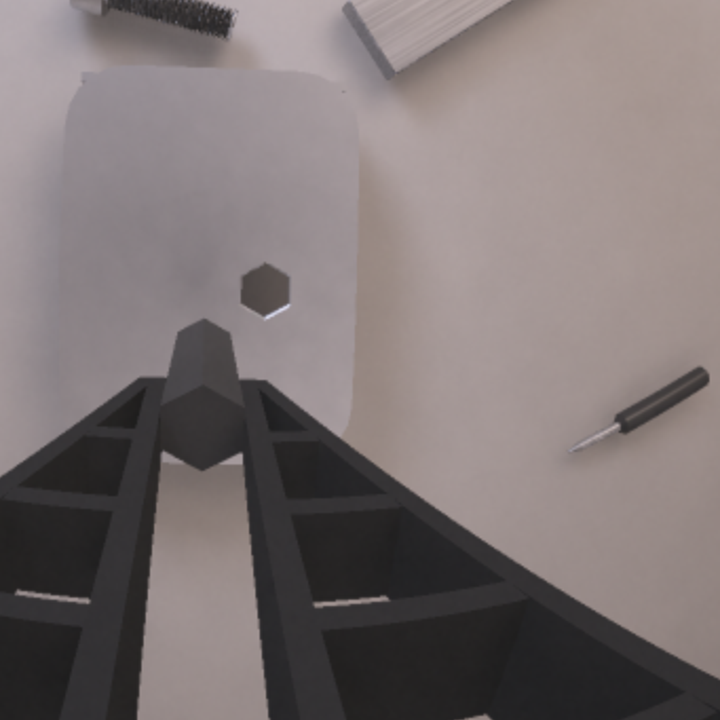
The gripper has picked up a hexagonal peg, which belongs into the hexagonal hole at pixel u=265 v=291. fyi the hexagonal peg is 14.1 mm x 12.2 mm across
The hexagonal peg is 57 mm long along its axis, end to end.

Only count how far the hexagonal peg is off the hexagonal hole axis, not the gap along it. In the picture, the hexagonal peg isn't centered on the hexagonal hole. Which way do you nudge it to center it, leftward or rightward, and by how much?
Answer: Rightward, 17.8 mm
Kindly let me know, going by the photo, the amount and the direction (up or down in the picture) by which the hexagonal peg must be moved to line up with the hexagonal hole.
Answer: Up, 8.1 mm
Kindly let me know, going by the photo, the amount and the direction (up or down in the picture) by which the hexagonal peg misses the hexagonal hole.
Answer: Down, 8.1 mm
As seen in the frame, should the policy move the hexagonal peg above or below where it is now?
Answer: Above
